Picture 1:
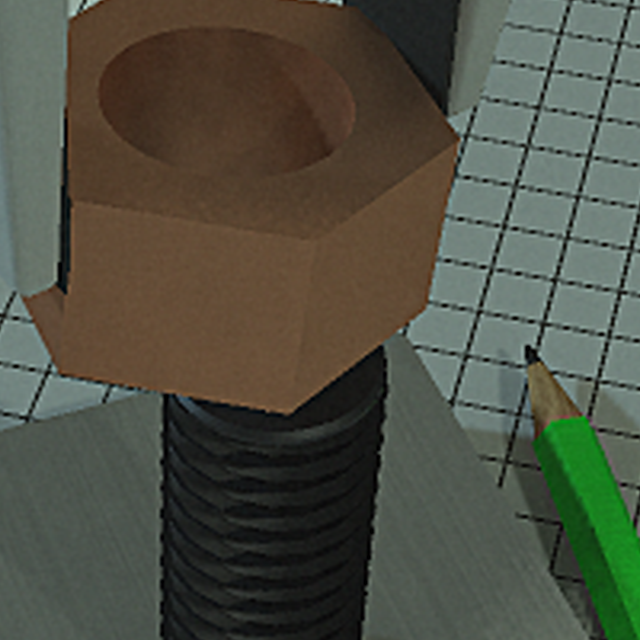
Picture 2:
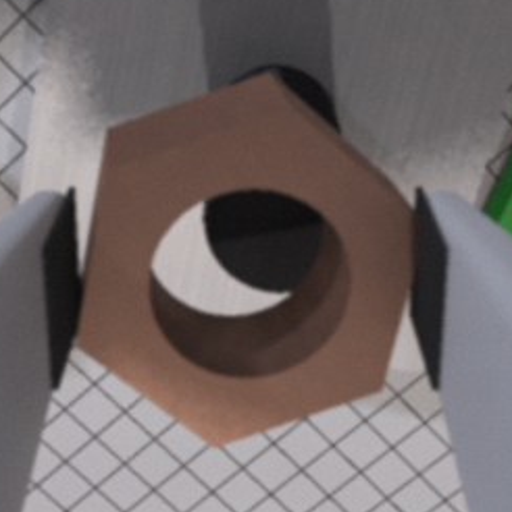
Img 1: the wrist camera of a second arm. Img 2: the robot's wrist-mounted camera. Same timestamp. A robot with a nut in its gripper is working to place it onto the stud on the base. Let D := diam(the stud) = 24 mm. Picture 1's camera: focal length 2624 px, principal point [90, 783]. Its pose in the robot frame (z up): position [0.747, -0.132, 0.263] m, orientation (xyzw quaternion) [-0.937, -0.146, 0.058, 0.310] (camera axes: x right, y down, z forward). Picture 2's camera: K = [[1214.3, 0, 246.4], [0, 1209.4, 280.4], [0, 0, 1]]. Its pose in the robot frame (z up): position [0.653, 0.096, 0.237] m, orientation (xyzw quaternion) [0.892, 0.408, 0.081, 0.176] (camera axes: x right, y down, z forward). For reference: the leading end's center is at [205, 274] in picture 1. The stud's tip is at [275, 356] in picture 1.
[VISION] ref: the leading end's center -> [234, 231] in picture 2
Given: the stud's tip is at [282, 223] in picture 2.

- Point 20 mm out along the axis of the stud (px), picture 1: [283, 207]
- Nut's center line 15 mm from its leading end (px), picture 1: [220, 148]
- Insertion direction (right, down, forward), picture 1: [0.02, 0.60, 0.80]
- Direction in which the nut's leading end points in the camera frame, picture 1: [-0.06, 0.66, 0.75]
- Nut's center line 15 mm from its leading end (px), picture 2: [246, 270]
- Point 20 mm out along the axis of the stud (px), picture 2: [286, 274]
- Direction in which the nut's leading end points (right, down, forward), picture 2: [-0.11, -0.36, 0.93]
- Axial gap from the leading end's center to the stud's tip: 1.23 cm
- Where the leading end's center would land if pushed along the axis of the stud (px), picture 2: [234, 202]
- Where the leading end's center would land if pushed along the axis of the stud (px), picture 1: [203, 363]

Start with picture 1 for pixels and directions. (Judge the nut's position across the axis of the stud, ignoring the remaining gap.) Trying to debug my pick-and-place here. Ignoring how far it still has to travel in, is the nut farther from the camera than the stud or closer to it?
Closer

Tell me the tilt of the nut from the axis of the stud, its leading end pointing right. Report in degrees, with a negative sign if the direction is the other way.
-4.4

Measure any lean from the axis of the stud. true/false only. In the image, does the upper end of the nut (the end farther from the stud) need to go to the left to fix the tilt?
true

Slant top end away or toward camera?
toward

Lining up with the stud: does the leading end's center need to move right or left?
Right

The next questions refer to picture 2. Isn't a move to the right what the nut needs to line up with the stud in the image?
Yes
